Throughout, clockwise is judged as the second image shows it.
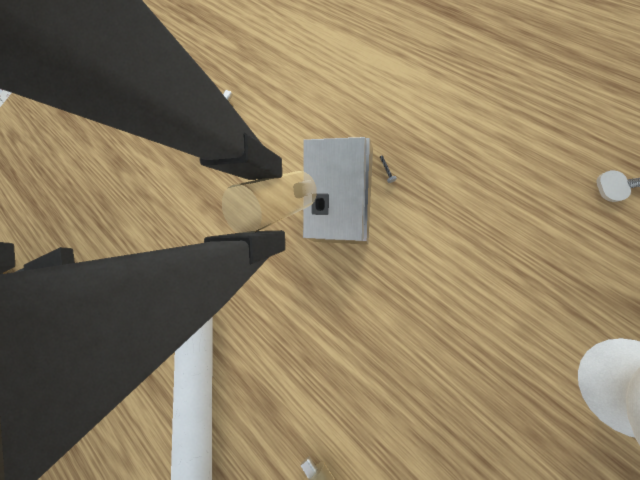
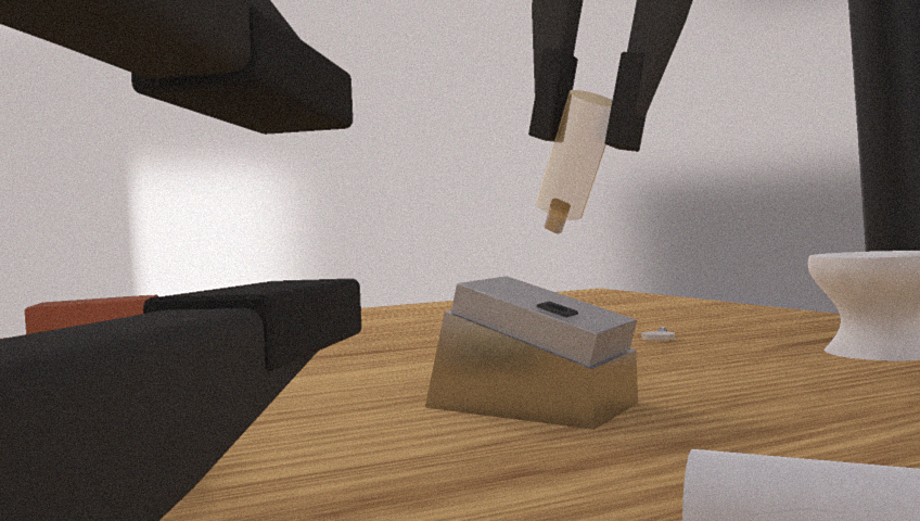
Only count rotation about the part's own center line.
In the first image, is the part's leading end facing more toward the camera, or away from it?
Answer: away
